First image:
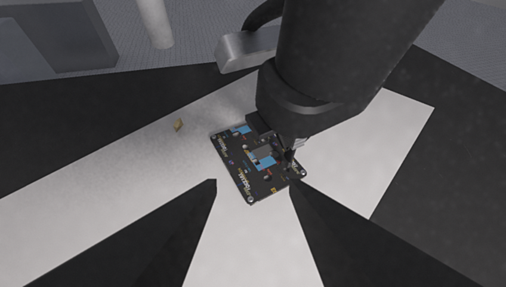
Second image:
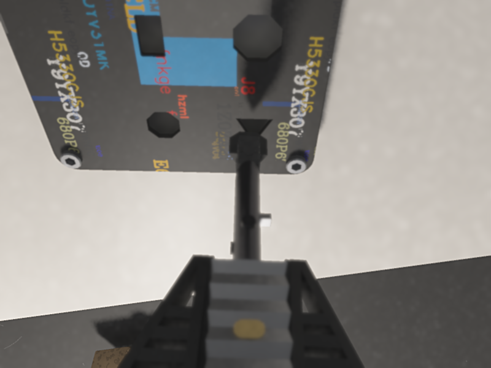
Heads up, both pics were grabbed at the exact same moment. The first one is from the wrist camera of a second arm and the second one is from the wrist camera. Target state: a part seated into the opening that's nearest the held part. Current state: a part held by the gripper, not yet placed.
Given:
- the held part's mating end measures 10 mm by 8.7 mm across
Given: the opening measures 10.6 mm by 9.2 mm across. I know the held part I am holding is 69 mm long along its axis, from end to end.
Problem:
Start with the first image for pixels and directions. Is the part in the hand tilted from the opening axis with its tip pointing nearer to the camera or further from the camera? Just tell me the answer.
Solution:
further
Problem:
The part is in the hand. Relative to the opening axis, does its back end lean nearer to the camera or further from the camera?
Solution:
nearer
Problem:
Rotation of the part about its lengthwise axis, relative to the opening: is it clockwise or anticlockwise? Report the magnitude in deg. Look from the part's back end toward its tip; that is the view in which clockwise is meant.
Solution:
2.5 degrees clockwise
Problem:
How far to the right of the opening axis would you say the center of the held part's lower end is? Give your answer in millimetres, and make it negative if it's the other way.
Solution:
-2
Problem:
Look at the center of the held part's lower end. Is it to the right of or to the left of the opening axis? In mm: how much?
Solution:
2 mm left
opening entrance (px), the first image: [286, 169]
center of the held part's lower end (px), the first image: [285, 166]
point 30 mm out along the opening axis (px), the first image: [290, 152]
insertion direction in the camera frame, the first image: [-0.01, 0.67, 0.74]
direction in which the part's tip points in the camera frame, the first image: [-0.04, 0.64, 0.77]
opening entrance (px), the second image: [254, 127]
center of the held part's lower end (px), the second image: [247, 135]
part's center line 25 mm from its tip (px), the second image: [247, 205]
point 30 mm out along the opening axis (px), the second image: [254, 205]
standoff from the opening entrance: 5 mm
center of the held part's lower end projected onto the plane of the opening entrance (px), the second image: [247, 124]
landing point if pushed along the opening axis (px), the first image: [284, 169]
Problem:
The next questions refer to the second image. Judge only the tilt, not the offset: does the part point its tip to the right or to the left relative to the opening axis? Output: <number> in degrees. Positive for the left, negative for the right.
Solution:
0.3
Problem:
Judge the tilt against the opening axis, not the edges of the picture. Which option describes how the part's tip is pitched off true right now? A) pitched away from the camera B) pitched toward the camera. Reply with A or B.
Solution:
B
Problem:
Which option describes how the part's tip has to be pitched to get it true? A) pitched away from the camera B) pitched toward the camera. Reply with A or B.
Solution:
A
